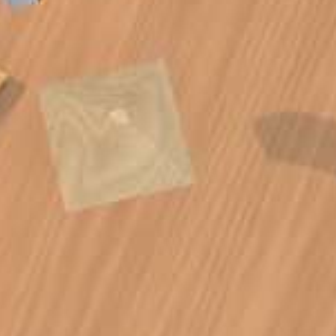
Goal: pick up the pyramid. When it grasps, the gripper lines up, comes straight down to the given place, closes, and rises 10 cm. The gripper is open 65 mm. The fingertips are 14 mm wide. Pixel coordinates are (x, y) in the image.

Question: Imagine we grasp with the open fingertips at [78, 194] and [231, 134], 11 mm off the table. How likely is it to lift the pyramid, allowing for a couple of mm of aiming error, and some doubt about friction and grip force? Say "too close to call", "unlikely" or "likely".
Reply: unlikely
